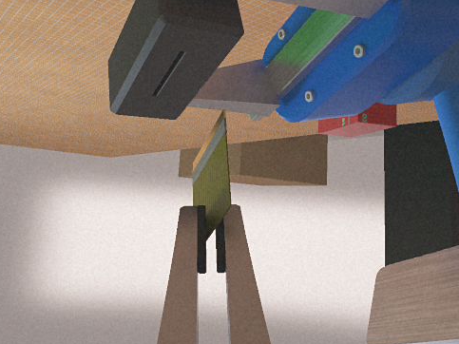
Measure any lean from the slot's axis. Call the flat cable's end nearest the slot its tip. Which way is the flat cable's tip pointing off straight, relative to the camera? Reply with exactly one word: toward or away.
away
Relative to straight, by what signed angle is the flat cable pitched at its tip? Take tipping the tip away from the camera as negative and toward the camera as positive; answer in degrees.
-20°
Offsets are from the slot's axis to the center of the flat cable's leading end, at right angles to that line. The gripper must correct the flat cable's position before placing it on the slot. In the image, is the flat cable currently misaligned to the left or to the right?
To the right
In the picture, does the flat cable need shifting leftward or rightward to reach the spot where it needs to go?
It needs shifting leftward.
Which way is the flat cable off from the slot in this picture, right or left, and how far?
Right, 10.3 mm
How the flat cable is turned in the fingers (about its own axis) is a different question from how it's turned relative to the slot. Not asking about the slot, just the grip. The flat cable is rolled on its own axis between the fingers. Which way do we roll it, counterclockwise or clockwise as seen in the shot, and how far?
Counterclockwise, 23°
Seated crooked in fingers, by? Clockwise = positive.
+23°
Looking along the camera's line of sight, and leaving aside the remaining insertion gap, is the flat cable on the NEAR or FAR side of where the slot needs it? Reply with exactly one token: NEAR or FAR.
FAR
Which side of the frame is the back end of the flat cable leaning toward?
Left
